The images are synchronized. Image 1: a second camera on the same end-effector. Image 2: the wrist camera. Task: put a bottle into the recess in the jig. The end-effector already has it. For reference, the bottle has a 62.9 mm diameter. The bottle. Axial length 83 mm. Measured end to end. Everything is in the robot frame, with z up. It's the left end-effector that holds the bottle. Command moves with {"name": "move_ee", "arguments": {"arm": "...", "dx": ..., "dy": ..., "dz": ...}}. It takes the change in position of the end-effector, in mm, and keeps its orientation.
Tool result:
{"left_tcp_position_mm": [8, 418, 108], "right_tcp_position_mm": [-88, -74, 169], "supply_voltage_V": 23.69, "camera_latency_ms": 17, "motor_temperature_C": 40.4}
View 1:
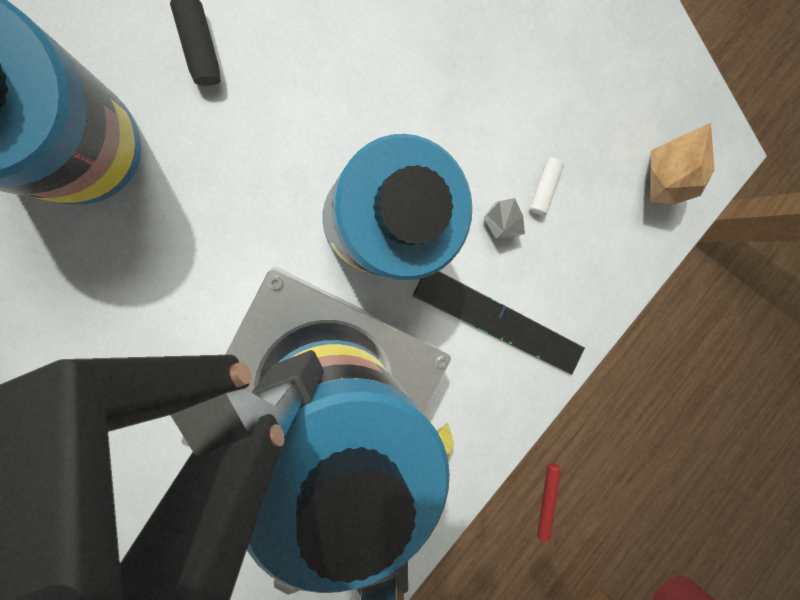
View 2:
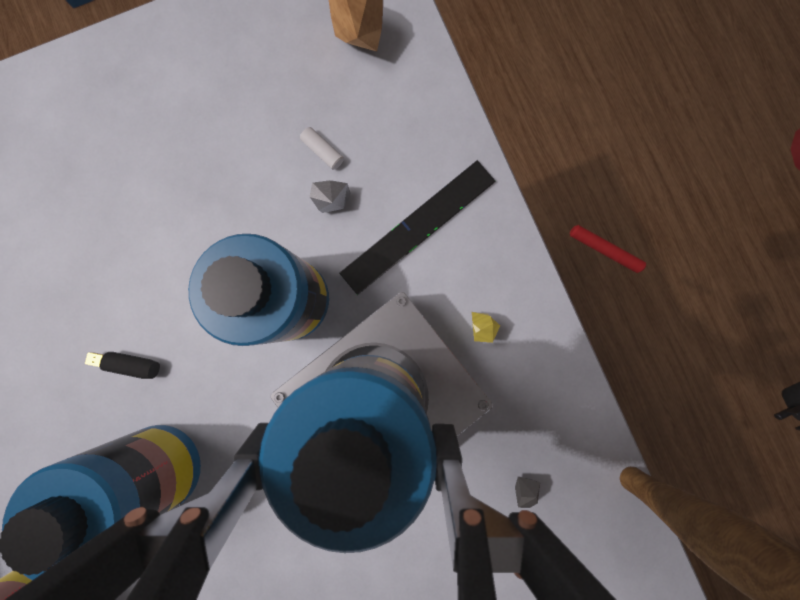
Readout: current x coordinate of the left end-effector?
8 mm
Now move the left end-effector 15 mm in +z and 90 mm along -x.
{"name": "move_ee", "arguments": {"arm": "left", "dx": -90, "dy": 0, "dz": 15}}
